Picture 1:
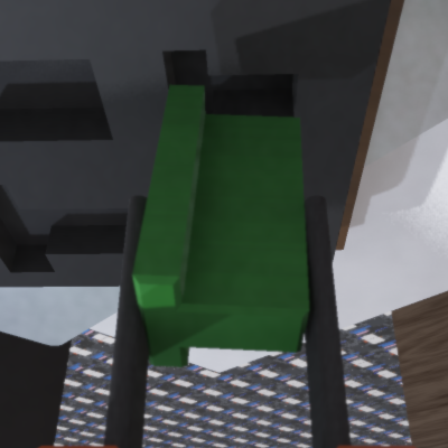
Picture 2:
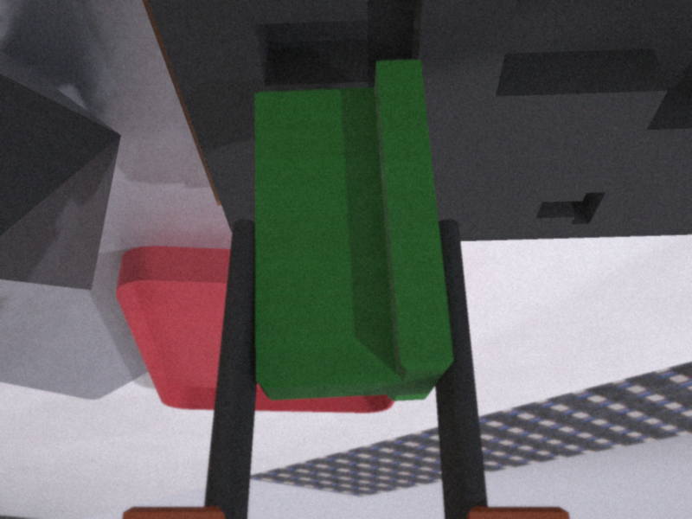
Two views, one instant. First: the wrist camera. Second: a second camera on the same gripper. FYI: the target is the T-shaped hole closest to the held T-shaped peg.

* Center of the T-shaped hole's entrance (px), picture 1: [233, 100]
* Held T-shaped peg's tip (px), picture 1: [235, 136]
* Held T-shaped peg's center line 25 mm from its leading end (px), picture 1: [231, 202]
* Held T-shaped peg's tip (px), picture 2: [335, 106]
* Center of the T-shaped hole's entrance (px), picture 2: [338, 53]
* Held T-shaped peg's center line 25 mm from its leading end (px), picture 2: [341, 210]
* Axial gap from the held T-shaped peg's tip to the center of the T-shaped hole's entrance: 14.6 mm
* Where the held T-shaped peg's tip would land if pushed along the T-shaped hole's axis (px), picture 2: [335, 57]
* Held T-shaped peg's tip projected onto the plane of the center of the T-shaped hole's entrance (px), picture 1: [235, 97]

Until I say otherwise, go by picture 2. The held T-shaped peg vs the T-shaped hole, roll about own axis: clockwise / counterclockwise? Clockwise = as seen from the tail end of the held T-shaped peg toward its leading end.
Clockwise

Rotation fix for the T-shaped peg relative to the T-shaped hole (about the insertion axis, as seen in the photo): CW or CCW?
CCW

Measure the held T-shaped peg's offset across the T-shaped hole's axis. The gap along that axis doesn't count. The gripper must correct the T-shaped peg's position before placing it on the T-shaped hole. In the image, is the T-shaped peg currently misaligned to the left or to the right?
To the left

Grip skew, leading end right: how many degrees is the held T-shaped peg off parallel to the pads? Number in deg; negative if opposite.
-3

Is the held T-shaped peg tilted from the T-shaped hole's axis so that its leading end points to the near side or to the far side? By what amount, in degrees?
Near side, 8 degrees

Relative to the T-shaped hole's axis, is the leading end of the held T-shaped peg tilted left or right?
Left

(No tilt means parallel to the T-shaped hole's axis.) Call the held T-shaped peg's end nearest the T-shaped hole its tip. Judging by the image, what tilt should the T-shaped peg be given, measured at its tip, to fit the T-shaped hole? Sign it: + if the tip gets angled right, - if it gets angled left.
2°

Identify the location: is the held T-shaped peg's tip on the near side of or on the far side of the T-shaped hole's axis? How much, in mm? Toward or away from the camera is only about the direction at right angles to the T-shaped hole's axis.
Far side, 1.0 mm
